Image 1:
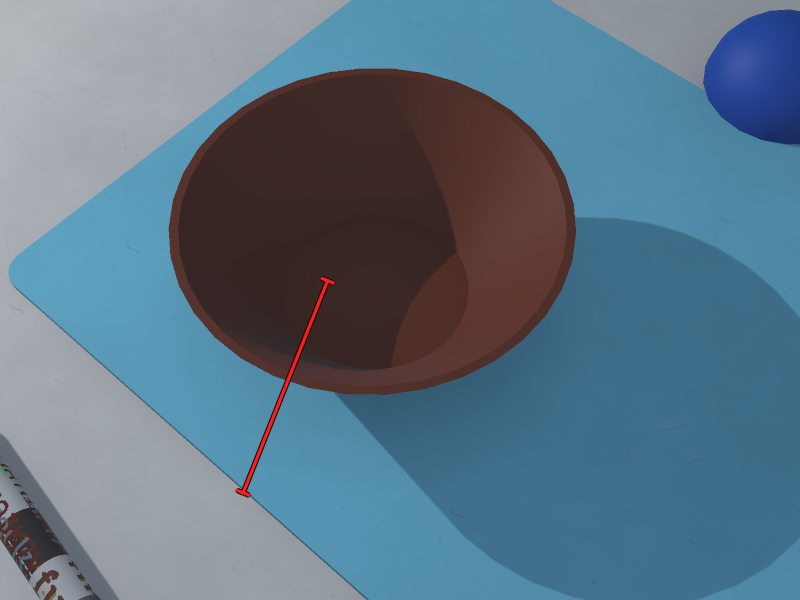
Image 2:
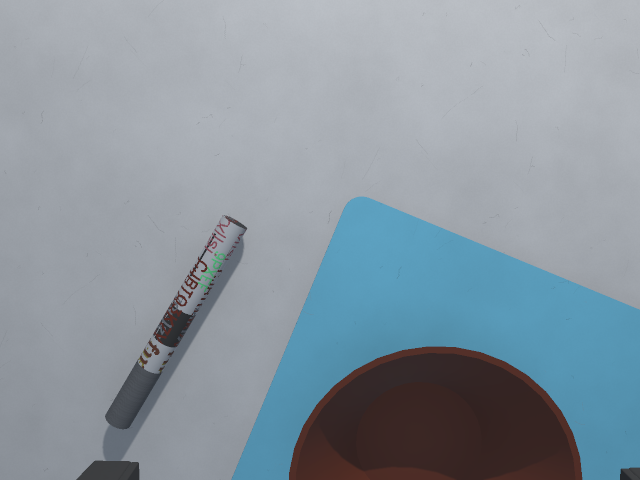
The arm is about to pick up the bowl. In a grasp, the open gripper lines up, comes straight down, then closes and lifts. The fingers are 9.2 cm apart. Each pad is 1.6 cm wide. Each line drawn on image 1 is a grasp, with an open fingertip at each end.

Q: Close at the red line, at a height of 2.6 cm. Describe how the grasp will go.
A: It swings in the fingers, since they grip too far from its center of mass.
